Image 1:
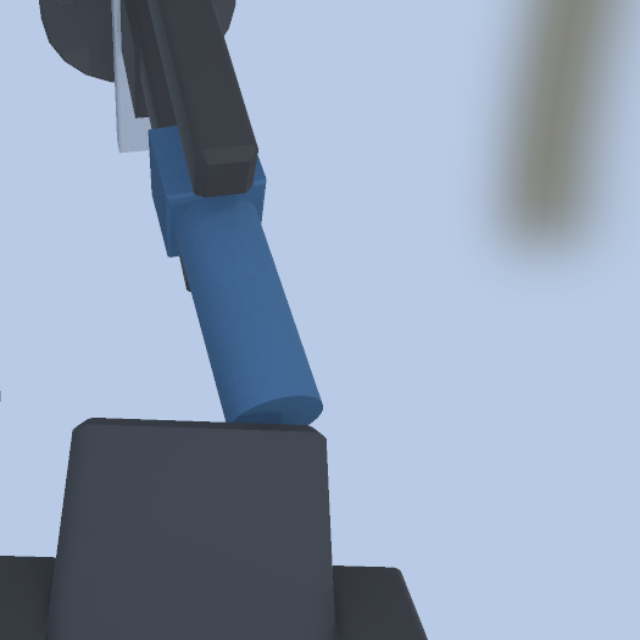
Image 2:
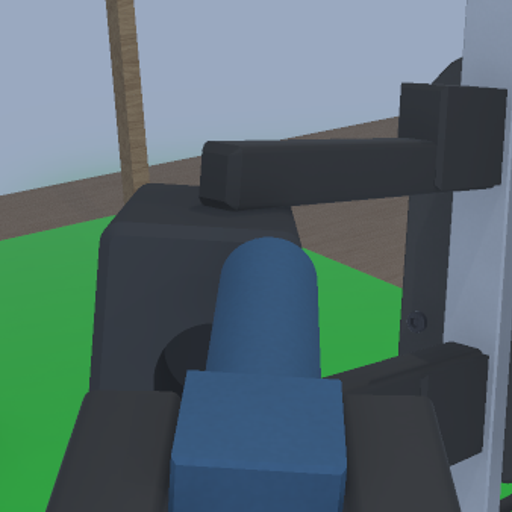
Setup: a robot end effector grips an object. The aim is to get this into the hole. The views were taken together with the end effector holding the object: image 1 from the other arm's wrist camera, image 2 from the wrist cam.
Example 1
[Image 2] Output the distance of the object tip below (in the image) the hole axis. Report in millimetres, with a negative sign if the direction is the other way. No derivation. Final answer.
-14.3

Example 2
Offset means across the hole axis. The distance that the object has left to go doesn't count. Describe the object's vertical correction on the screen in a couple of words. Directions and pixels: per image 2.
Move it down

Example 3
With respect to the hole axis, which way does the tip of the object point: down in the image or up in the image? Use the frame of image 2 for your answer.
up

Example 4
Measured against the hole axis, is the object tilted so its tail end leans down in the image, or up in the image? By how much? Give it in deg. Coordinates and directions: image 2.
down, 15 degrees

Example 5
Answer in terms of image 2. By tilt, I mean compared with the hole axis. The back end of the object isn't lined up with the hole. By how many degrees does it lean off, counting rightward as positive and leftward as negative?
-3°

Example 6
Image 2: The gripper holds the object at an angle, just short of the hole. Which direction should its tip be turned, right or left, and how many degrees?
Left, 3 degrees

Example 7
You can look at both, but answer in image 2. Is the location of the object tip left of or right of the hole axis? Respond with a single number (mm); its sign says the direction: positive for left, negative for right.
-8.0

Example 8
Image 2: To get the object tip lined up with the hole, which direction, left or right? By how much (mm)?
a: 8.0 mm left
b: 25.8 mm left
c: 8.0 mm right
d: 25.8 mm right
a
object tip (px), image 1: x=276, y=419
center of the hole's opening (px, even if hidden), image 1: x=169, y=448
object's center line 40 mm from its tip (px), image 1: x=209, y=201
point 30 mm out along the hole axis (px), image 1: x=180, y=272
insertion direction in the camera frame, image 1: [-0.02, 0.84, -0.55]
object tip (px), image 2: x=268, y=282
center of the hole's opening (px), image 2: x=211, y=381
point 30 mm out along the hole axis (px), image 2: x=201, y=465
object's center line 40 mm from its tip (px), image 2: x=257, y=465
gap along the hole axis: 1.9 mm
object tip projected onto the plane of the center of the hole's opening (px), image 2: x=268, y=279
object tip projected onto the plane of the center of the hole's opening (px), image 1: x=276, y=432
